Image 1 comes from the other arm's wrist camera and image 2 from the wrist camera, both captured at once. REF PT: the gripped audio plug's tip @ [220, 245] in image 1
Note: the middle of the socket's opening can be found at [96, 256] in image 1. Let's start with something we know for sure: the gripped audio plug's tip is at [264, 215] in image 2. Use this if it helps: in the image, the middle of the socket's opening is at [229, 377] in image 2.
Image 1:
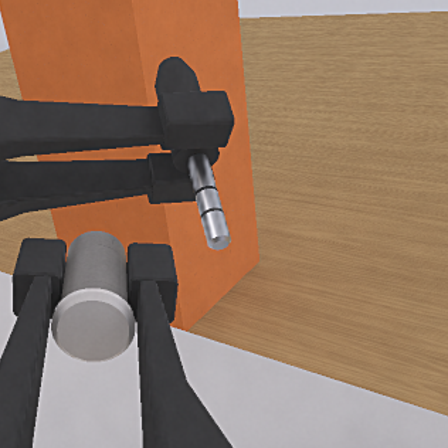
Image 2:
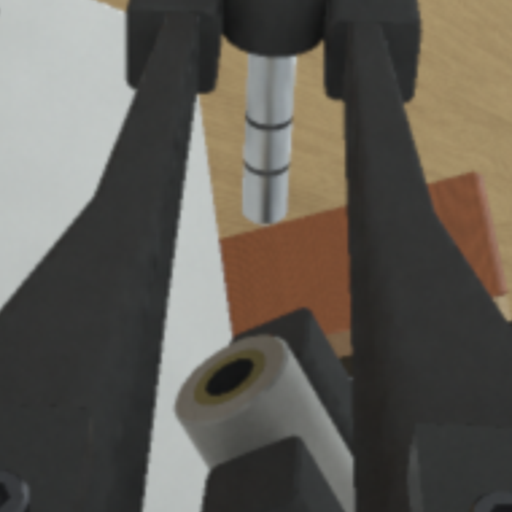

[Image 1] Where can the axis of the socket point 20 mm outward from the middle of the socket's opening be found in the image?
[97, 225]
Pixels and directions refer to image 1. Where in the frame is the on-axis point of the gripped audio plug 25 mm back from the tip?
[200, 171]
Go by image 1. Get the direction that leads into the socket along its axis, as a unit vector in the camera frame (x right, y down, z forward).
[-0.01, 0.47, -0.88]
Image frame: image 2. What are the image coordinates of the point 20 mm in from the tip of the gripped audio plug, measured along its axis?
[270, 96]
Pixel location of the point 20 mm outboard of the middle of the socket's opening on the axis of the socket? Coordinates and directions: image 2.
[148, 241]
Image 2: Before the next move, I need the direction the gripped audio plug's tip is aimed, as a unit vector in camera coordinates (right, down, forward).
[-0.05, 0.88, 0.47]
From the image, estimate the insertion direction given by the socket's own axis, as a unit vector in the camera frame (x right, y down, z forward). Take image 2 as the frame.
[0.45, 0.85, 0.26]
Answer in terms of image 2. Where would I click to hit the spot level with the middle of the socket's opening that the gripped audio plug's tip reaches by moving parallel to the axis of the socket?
[273, 232]
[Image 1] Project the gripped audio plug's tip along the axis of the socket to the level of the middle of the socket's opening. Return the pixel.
[222, 250]
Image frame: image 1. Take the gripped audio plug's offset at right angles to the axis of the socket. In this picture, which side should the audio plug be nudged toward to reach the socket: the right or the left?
It should be nudged toward the left.
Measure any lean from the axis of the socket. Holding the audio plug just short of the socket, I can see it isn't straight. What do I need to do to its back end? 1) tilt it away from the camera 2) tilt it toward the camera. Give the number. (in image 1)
1
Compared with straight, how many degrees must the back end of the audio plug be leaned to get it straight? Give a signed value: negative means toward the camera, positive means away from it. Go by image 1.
+32°
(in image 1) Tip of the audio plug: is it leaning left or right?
Right.
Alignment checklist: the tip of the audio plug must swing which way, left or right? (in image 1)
left
